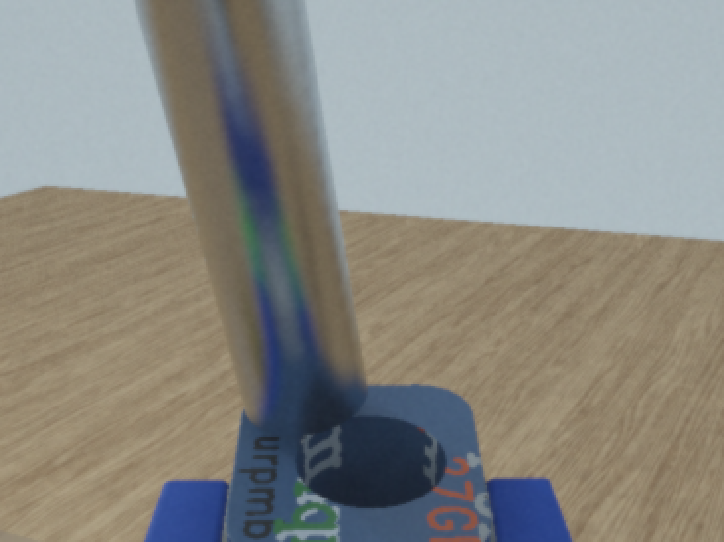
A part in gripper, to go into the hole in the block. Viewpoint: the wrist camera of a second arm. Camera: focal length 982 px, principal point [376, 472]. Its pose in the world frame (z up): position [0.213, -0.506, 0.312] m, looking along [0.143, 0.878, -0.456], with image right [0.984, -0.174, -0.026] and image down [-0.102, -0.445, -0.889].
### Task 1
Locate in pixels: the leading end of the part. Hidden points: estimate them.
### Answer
[306, 396]

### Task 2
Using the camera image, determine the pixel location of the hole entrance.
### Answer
[371, 459]

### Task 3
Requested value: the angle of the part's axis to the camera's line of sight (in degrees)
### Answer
53°

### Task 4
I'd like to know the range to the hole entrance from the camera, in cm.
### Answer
13.4 cm

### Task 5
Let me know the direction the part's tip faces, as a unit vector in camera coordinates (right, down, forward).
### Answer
[0.12, 0.74, 0.67]

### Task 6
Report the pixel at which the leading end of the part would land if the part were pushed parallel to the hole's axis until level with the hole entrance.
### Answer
[306, 409]

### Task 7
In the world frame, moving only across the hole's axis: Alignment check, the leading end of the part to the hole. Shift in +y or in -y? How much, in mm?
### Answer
-y, 13.3 mm

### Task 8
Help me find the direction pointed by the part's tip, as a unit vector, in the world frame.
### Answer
[0.14, 0.24, -0.96]

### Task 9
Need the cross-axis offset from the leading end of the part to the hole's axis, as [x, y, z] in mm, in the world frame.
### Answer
[7.2, -13.3, -2.7]

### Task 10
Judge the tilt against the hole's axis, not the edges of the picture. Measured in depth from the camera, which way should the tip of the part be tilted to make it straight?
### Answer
Toward the camera

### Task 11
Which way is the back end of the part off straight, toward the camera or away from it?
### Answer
Toward the camera, by 4°.

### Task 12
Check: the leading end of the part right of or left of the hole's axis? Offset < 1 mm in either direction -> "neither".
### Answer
Left

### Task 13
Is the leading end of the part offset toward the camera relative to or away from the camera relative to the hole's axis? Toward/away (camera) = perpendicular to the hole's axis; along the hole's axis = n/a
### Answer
Away

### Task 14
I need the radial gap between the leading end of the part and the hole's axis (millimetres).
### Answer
15.4 mm
